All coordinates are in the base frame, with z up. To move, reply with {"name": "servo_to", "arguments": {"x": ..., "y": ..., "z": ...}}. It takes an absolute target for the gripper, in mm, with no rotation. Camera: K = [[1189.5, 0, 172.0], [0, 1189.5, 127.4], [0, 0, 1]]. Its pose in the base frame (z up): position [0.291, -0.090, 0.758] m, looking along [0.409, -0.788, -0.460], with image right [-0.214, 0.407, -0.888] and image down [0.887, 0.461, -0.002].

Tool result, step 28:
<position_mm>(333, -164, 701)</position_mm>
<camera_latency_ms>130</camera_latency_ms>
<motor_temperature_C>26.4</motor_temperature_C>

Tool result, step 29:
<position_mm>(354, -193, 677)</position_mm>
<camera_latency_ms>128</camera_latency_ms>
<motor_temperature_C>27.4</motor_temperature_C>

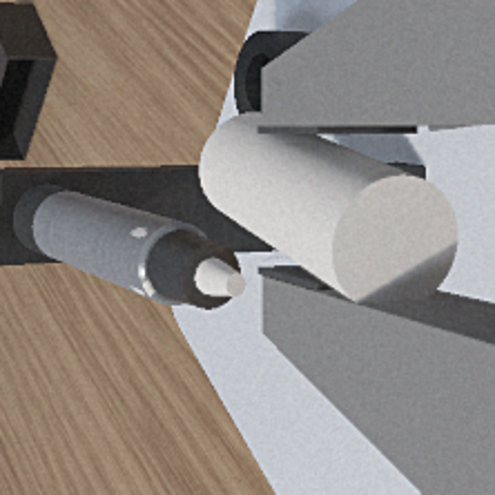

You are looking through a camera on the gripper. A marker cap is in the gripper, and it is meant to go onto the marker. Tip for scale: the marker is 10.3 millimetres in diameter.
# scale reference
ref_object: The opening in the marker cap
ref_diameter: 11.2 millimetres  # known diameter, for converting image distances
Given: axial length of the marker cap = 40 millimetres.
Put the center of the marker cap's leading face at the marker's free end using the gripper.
{"name": "servo_to", "arguments": {"x": 370, "y": -188, "z": 677}}
